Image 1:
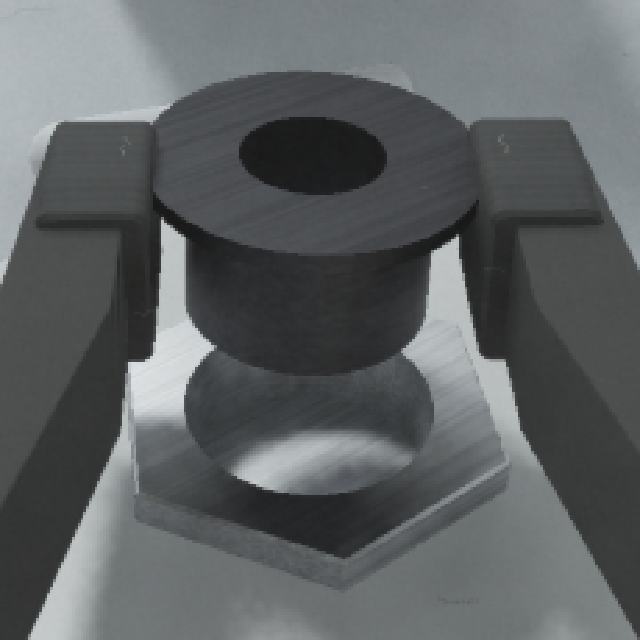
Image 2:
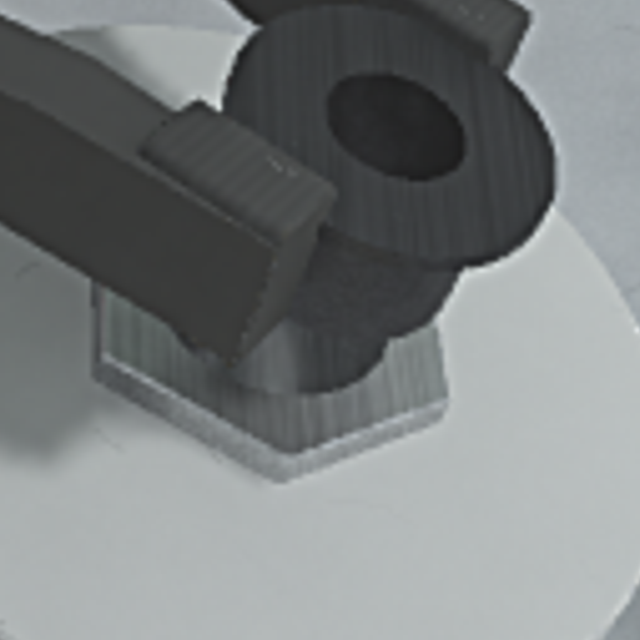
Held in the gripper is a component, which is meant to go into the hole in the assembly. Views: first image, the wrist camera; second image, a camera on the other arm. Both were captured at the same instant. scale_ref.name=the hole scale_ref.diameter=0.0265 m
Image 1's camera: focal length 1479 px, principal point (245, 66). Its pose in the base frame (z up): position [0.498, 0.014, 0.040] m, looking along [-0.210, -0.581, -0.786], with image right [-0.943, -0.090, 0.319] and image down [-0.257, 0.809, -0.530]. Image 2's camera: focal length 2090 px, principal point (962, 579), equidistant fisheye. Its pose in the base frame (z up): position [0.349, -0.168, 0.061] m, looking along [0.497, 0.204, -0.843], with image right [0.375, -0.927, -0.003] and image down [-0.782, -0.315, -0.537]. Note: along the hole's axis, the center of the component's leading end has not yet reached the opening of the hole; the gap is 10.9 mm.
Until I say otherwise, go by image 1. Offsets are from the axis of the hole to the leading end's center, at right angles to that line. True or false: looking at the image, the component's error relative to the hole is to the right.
False
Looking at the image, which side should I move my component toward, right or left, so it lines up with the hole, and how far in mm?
Right, 1 mm
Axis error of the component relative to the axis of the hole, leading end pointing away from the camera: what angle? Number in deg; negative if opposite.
-1
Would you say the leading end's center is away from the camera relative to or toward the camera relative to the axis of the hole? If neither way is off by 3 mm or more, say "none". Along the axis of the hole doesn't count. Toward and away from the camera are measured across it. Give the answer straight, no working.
away
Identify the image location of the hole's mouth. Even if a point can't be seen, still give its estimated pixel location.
(308, 401)
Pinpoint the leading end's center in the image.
(305, 296)
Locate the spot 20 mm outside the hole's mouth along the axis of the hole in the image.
(314, 249)
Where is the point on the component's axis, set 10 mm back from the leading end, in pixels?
(309, 216)
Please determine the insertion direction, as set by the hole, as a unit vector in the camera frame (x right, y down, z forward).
[-0.01, 0.87, 0.50]
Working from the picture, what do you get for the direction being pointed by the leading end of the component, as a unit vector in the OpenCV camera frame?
[-0.02, 0.88, 0.48]
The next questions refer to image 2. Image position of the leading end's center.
(337, 245)
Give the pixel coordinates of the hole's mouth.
(273, 298)
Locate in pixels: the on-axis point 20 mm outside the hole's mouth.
(331, 163)
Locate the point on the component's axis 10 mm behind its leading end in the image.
(370, 178)
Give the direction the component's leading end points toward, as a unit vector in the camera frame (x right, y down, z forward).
[-0.52, 0.55, 0.65]
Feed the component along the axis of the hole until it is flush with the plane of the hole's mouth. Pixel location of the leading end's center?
(306, 317)
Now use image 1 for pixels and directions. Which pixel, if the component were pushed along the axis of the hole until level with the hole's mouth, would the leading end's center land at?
(302, 376)
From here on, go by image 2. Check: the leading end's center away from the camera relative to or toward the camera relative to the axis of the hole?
toward
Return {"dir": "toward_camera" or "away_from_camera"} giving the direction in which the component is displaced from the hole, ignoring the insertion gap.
{"dir": "toward_camera"}
